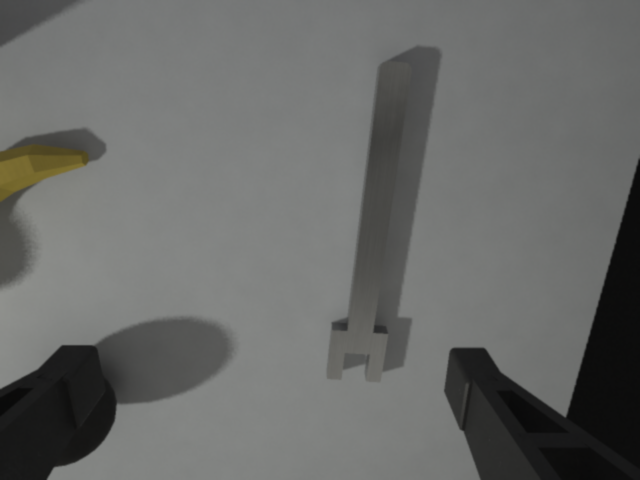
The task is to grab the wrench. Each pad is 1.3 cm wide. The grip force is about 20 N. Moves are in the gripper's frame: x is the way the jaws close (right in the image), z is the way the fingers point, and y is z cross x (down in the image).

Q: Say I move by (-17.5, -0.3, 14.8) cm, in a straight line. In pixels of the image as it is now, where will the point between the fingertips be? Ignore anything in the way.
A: (7, 207)

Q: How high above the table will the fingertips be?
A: 3.3 cm

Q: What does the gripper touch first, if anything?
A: Nothing
